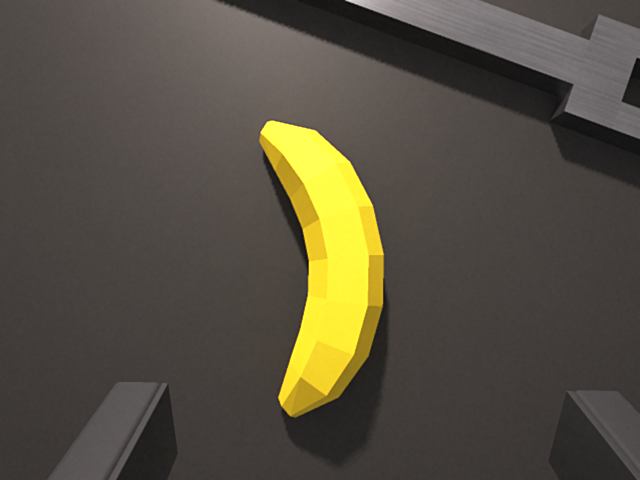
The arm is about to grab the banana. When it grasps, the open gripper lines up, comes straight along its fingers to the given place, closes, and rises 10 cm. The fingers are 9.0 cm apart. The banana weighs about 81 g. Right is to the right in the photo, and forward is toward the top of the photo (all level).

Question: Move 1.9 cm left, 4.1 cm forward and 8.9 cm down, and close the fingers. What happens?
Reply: It's held firmly, and lifts cleanly.
